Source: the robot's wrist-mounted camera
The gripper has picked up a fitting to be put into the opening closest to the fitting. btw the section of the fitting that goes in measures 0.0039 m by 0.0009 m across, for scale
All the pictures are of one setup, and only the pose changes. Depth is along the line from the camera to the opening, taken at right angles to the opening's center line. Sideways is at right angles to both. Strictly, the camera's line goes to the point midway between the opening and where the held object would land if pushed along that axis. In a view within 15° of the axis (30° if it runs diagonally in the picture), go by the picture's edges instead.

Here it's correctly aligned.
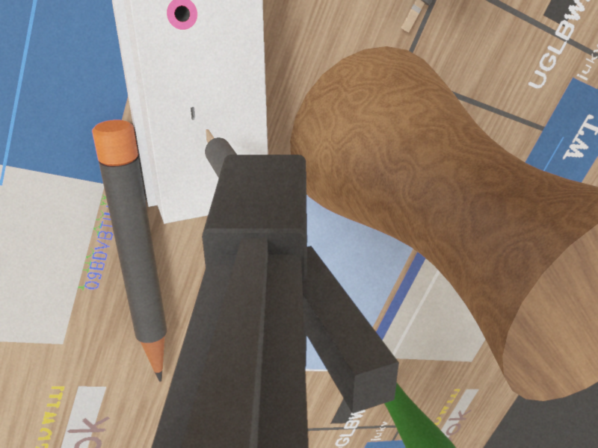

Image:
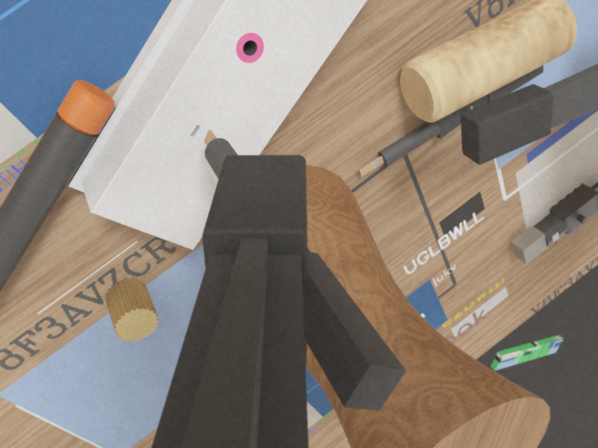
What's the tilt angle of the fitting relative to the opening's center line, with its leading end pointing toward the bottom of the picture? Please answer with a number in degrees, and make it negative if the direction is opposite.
4

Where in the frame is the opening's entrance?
(195, 131)

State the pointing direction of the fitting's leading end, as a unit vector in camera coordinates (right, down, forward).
[-0.37, -0.48, 0.79]

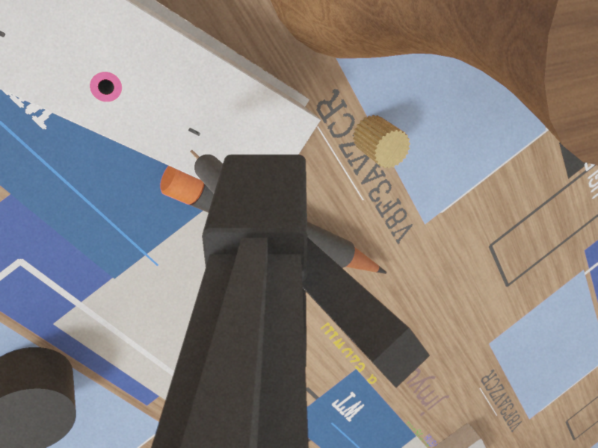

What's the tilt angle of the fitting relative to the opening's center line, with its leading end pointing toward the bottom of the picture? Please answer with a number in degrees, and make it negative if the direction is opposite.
5

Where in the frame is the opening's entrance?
(194, 131)

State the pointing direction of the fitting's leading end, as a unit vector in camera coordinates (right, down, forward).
[-0.45, -0.38, 0.81]

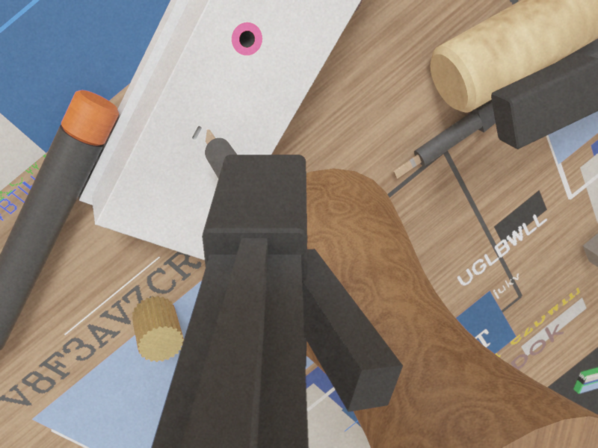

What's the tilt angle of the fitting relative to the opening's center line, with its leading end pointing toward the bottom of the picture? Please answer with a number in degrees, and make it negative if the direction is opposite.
-1

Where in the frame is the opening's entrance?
(196, 132)

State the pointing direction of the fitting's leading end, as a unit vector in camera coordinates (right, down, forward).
[-0.37, -0.48, 0.79]

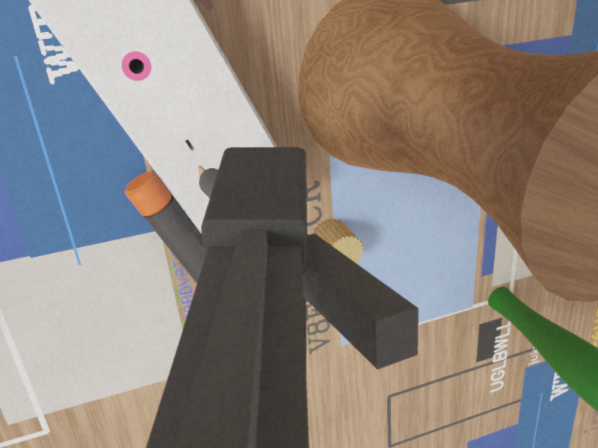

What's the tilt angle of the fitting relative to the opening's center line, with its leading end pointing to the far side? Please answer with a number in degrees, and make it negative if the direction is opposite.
2

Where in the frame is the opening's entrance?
(189, 145)

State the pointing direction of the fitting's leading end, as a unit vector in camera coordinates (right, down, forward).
[-0.43, -0.31, 0.85]

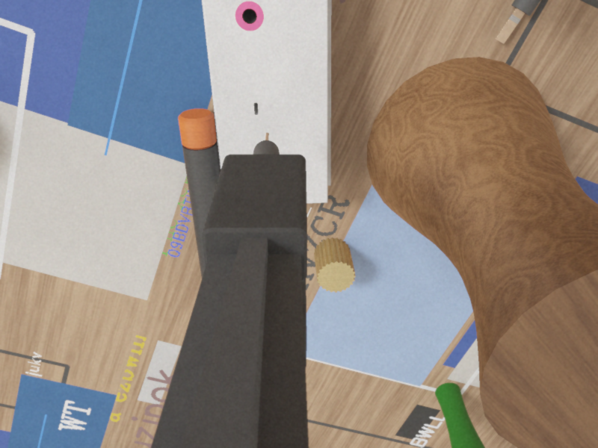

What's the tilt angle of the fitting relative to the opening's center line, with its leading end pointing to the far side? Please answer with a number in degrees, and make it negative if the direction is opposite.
2

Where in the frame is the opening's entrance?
(256, 108)

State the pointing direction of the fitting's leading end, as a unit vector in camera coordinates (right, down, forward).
[-0.04, -0.48, 0.88]

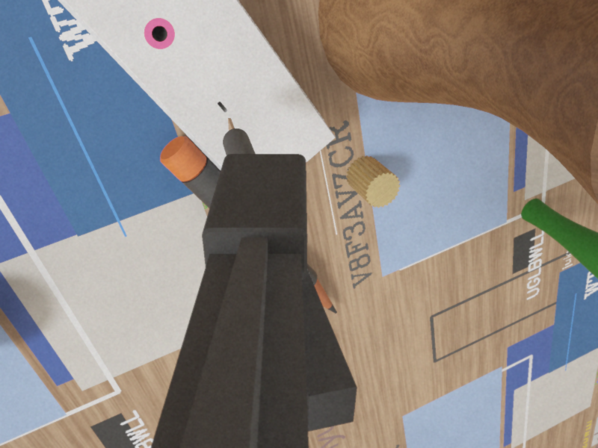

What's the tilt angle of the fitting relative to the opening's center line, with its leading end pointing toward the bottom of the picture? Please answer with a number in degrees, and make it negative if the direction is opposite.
-3

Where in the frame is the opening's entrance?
(222, 106)

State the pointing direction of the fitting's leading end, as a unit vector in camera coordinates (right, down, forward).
[-0.25, -0.54, 0.80]
